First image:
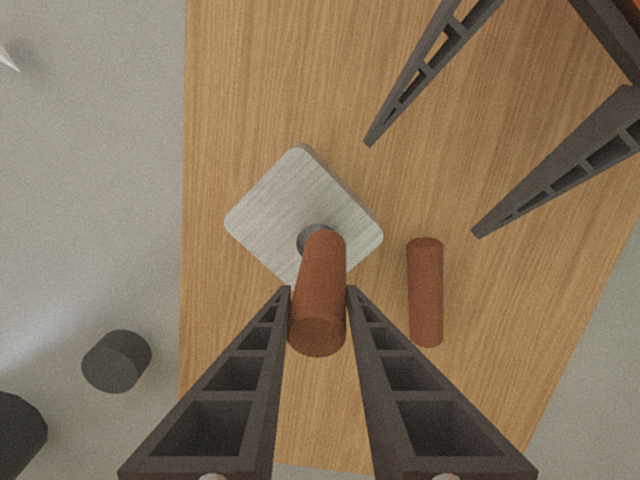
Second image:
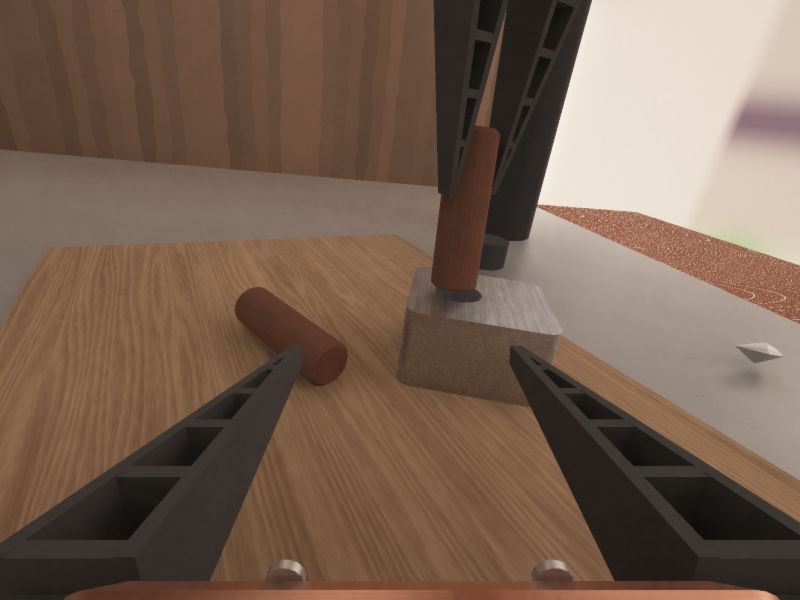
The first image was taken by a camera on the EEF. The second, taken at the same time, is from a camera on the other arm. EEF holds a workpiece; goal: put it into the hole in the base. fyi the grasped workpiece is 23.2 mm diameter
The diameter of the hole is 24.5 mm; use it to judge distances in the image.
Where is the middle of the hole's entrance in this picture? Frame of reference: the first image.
(317, 244)

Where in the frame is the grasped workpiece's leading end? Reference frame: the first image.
(325, 246)

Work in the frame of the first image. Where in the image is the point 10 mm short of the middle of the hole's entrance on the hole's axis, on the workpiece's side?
(317, 250)

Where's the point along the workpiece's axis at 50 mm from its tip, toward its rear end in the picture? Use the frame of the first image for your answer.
(319, 298)

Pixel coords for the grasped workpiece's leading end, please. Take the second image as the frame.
(452, 286)

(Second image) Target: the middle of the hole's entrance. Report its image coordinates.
(458, 292)

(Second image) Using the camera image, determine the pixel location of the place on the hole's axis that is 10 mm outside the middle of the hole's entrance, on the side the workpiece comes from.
(461, 274)

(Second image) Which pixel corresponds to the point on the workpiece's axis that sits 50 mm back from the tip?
(467, 185)

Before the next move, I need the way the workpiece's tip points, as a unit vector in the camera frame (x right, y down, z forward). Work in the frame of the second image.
[-0.09, 0.95, 0.30]

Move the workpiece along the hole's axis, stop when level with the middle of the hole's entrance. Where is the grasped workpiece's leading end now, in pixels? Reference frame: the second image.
(451, 293)

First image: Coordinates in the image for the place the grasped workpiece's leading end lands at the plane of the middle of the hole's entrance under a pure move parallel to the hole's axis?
(325, 244)

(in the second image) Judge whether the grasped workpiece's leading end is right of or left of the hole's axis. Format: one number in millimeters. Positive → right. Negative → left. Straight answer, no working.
-3.3

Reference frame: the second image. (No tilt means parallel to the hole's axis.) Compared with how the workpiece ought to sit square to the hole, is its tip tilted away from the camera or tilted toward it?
Toward it

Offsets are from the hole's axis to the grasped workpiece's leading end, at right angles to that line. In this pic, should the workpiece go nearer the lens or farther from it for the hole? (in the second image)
Farther

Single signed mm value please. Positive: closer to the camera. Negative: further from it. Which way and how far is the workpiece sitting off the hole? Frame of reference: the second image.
3.4

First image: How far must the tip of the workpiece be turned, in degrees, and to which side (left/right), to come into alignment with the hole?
3 degrees, left

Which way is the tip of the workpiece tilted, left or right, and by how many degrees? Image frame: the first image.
Right, 3 degrees
